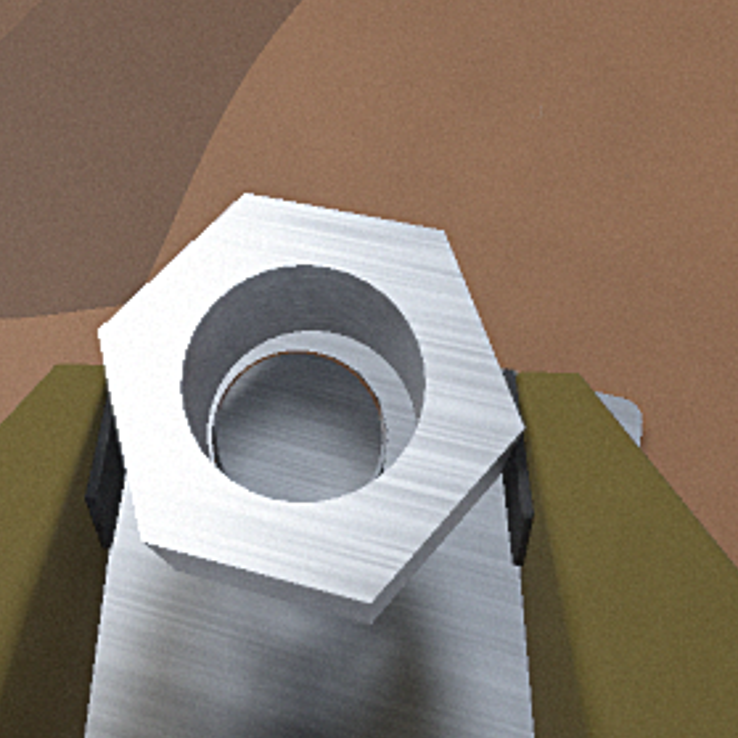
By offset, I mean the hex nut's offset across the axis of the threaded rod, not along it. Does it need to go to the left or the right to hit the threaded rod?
left
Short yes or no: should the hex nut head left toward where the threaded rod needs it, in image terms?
Yes
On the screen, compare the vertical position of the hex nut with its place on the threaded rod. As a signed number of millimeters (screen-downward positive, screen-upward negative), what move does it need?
-2.3 mm
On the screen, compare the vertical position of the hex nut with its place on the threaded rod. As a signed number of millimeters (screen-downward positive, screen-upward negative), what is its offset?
+2.3 mm
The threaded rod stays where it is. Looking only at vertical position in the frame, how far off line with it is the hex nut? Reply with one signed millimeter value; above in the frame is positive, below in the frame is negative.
-2.3 mm
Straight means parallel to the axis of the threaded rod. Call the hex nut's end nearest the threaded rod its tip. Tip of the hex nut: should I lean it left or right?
Left.
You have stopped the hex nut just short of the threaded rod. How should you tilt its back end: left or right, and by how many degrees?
Right, 5°
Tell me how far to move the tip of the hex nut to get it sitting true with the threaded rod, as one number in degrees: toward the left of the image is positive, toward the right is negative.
5°
